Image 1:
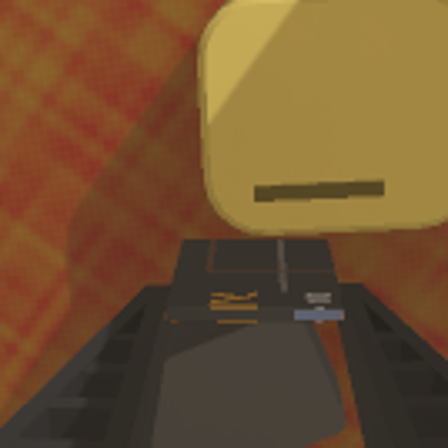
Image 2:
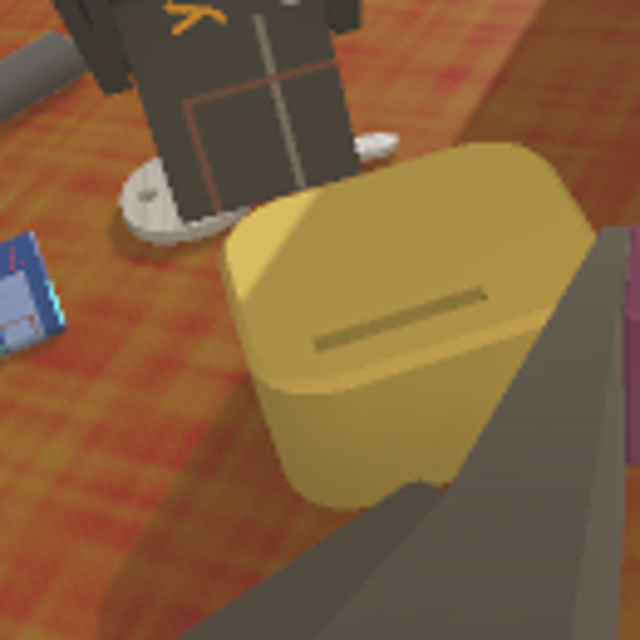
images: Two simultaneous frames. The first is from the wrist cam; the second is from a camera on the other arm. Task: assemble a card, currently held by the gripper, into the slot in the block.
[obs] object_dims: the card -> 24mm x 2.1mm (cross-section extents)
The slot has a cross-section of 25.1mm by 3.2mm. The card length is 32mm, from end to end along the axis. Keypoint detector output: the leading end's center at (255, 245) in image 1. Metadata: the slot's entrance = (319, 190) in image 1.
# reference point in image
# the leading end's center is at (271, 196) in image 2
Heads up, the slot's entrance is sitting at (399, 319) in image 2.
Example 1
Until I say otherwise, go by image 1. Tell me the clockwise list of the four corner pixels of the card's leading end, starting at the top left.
(182, 238), (327, 239), (327, 251), (183, 251)
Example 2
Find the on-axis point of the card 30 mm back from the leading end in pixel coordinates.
(254, 308)
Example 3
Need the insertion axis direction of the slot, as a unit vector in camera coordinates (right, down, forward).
[-0.01, -0.24, 0.97]
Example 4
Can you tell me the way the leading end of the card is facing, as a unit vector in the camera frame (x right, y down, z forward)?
[0.00, -0.24, 0.97]
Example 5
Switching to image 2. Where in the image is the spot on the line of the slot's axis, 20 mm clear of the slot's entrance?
(373, 206)
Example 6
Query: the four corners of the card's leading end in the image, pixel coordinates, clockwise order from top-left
(180, 217), (360, 166), (363, 175), (181, 227)
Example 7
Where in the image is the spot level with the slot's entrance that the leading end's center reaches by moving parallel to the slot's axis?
(315, 355)
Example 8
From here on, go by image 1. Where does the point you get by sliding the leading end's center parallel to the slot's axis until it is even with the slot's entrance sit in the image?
(253, 204)
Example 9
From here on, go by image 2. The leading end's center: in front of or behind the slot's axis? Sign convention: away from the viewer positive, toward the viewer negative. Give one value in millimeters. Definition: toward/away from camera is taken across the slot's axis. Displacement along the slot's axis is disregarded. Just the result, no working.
-3.0
